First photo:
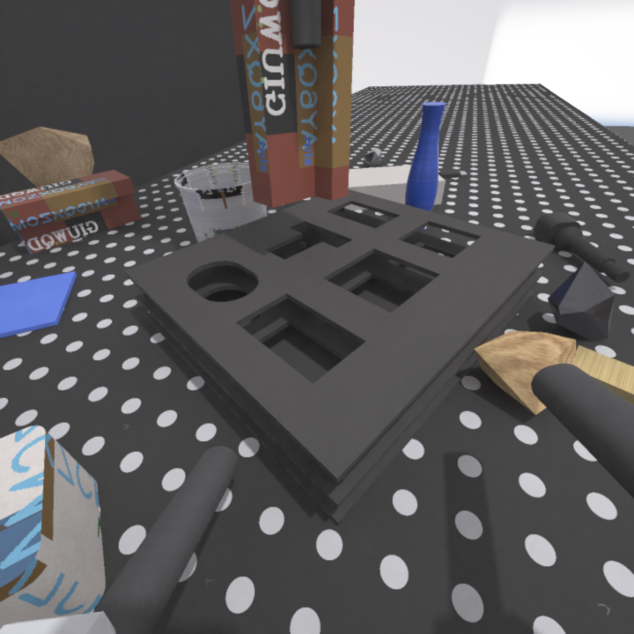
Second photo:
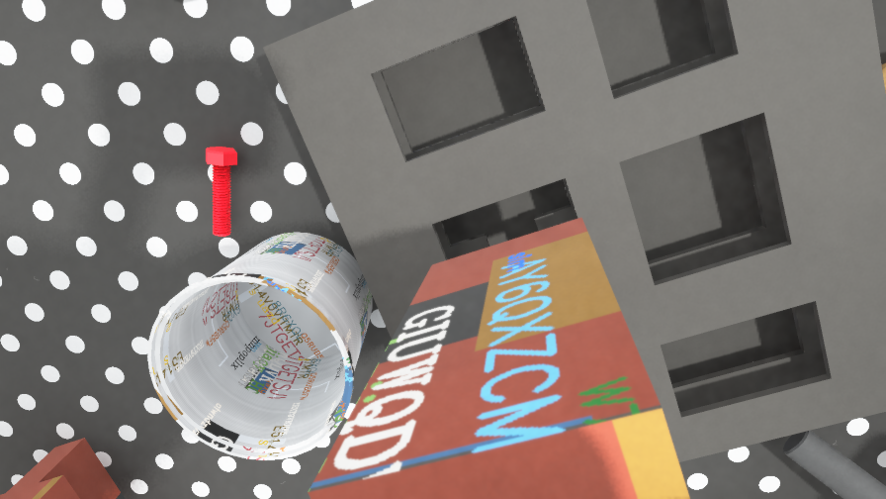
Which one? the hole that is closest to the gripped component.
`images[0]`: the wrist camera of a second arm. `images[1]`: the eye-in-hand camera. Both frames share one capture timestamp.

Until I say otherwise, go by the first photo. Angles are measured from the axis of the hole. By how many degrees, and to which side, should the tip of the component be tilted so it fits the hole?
2.0° to the right

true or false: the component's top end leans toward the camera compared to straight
false

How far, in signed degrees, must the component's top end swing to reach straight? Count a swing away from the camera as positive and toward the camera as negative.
-5.0°

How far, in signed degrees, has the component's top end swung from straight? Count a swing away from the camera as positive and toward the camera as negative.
+5.0°

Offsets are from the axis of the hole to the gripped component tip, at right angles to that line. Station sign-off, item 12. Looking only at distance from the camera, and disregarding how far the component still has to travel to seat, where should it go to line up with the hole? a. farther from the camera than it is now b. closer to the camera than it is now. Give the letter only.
a

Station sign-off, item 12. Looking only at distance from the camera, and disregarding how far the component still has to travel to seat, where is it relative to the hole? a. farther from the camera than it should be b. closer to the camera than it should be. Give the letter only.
b

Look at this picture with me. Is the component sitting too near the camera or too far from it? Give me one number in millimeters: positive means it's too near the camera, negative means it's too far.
+2.3 mm

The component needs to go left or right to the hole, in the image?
Right

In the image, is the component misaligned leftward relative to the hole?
Yes
